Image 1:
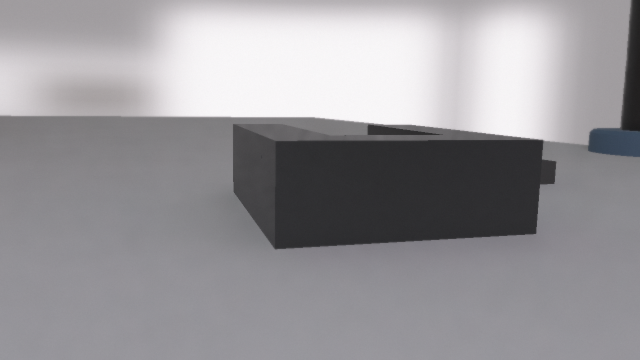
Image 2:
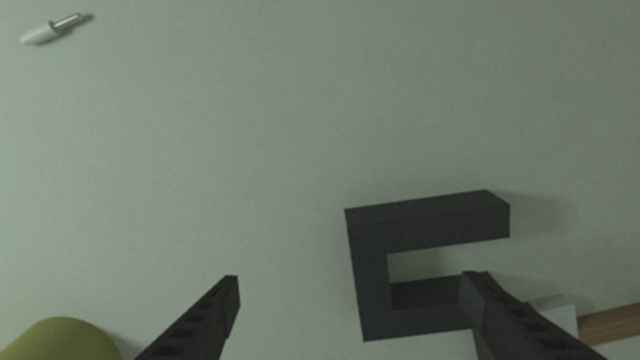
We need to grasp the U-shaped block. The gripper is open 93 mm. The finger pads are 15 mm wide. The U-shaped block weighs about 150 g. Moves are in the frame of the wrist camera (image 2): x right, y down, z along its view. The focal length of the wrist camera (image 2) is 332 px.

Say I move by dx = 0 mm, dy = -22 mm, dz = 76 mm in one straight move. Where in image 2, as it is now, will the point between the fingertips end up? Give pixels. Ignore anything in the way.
(339, 216)

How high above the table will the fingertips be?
17 mm

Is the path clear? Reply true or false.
false
